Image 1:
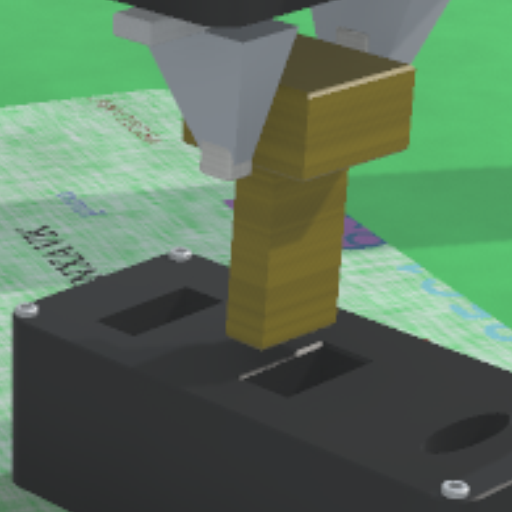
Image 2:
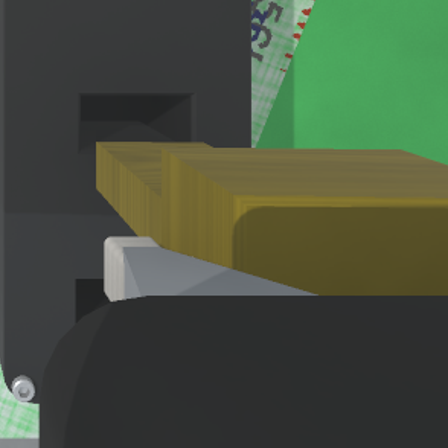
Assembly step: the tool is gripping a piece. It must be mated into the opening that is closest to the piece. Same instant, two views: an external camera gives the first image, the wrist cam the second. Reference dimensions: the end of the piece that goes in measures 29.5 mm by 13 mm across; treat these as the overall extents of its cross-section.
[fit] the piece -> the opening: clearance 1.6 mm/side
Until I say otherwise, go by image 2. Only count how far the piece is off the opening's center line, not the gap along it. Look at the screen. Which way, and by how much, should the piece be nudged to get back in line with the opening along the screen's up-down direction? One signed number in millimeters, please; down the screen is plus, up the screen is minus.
-9.3 mm

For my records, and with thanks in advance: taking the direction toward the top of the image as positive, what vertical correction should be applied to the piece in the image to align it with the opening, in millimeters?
+9.3 mm

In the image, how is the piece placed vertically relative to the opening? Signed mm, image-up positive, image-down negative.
-9.3 mm

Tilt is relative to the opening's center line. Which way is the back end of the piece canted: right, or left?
It's canted left.

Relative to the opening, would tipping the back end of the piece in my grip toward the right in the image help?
Yes

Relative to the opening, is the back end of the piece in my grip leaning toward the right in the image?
No
